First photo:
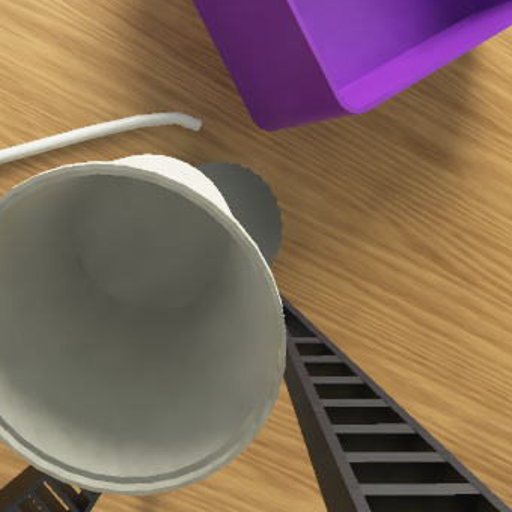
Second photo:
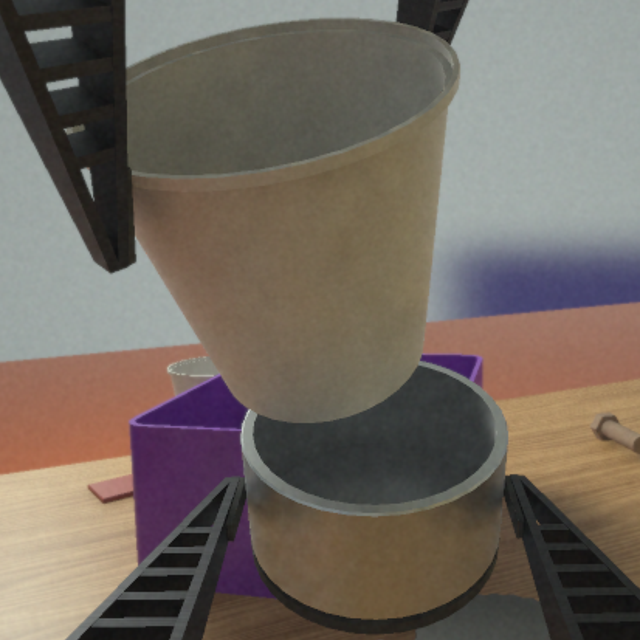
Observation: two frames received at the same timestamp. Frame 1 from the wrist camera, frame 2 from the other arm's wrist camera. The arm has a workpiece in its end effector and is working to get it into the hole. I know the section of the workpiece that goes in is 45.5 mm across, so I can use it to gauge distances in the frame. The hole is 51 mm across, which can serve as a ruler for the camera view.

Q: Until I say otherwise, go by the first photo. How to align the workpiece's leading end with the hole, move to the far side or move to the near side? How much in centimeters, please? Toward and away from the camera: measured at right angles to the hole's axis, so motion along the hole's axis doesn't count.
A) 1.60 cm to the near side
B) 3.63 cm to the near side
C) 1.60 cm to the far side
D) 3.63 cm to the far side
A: C
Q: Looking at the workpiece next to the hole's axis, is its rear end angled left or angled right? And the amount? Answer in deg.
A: Left, 15 degrees
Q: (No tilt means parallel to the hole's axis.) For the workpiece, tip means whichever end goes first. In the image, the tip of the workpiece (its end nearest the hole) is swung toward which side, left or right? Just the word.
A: right
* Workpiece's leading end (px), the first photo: (151, 234)
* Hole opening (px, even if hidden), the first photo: (132, 286)
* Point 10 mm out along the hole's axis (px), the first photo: (135, 298)
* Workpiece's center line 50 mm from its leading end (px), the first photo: (118, 308)
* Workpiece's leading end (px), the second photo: (323, 345)
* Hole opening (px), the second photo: (374, 421)
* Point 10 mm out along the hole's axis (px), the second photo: (374, 381)
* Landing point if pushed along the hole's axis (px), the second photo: (324, 384)
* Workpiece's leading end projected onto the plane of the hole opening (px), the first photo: (147, 225)
